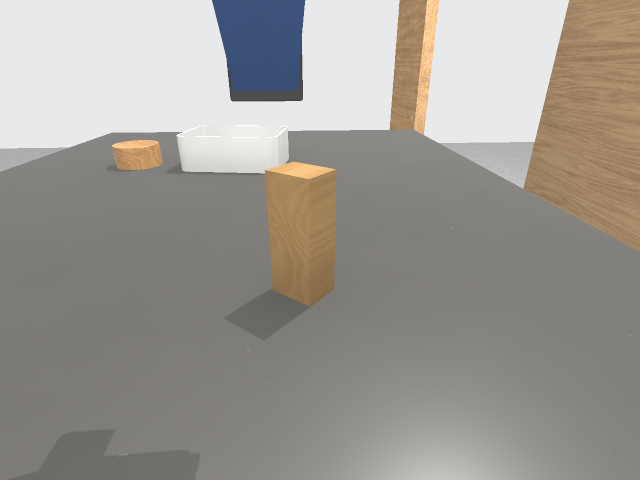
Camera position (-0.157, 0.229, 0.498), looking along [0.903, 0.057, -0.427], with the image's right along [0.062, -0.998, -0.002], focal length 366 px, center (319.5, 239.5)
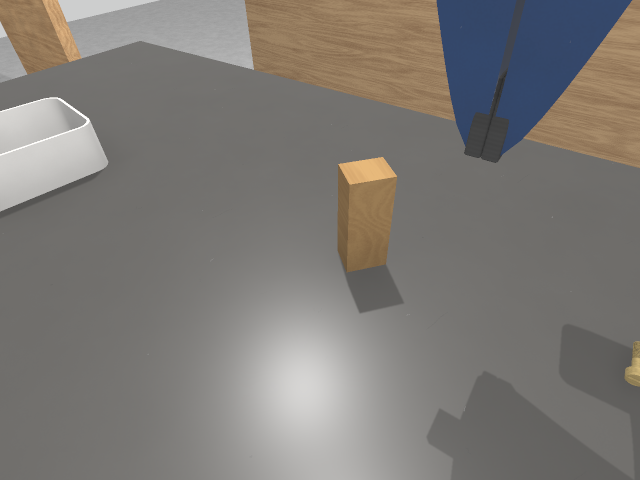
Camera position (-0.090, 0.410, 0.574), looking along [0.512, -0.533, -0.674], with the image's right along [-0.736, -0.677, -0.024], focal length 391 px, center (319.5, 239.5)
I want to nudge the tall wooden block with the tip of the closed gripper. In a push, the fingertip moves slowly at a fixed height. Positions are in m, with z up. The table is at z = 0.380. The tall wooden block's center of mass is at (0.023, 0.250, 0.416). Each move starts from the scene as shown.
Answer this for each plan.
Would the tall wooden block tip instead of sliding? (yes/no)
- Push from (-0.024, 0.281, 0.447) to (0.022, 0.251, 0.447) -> yes
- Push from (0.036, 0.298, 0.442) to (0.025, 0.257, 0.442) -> yes
